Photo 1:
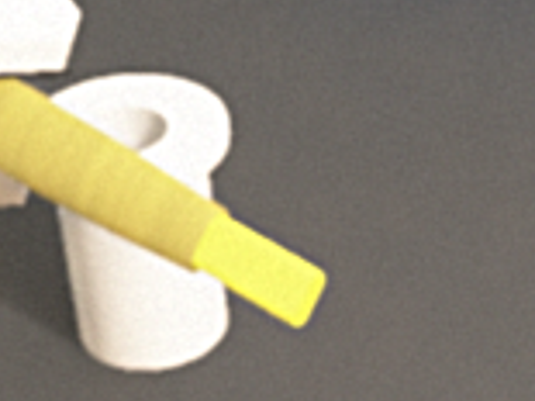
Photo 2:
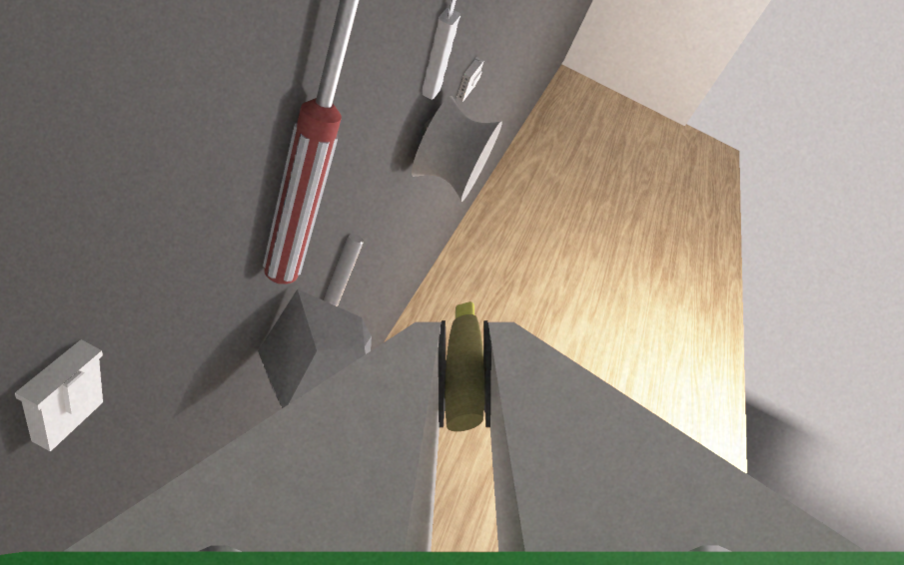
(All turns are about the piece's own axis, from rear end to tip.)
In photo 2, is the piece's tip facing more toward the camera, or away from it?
Away
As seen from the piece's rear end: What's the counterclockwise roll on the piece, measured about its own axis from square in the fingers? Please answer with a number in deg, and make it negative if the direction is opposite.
16
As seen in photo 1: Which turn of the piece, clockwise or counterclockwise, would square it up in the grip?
Counterclockwise
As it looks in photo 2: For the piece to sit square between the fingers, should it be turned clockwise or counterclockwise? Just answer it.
Clockwise
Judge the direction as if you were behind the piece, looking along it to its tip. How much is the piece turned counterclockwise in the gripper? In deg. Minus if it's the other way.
16
